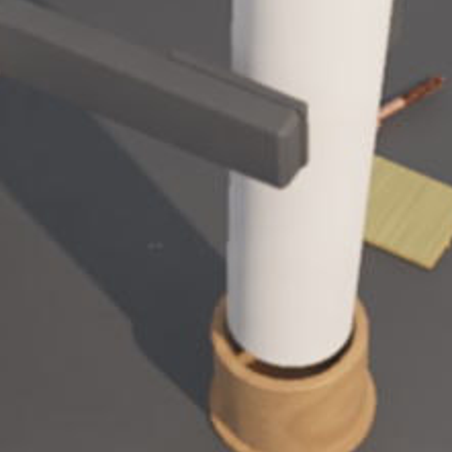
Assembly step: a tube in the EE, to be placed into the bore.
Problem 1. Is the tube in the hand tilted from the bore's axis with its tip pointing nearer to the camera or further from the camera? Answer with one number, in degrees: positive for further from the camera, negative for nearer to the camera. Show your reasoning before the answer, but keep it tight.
Tip at (289, 315)
50 mm back along its center line: (303, 125)
If it were straight, that would be at (282, 126)
The difference has a component of 0.5 px further from the camera
At about 4.33 px/mm, that's 0.5 / 4.33 = 0.1 mm
Its rear end leans asin(0.1 / 50) = 0° that way
Answer: 0
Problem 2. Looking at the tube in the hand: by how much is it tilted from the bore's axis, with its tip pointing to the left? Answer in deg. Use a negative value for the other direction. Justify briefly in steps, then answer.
Tip at (289, 315)
50 mm back along its center line: (303, 125)
If it were straight, that would be at (282, 126)
The difference has a component of 20.7 px to the right
At about 5.88 px/mm, that's 20.7 / 5.88 = 3.5 mm
Its rear end leans asin(3.5 / 50) = 4° that way, so its tip points to the left
Answer: 4
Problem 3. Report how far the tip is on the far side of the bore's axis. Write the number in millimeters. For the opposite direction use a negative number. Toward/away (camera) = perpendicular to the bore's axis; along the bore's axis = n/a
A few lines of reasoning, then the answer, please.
Tip at (289, 315), bore at (289, 326)
Gap along the axis ≈ 3.2 mm
Pushed straight in, it lands at (290, 325)
Its miss has a component of 0.7 px further from the camera
Scale that way ≈ 3.99 px/mm
Offset = 0.7 / 3.99 = 0.2 mm
Answer: 0.2
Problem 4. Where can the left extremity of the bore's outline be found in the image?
(225, 328)
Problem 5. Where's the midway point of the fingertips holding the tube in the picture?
(347, 83)
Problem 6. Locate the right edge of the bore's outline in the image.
(352, 324)
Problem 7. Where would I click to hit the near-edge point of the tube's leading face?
(291, 365)
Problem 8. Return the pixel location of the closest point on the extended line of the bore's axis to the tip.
(289, 316)
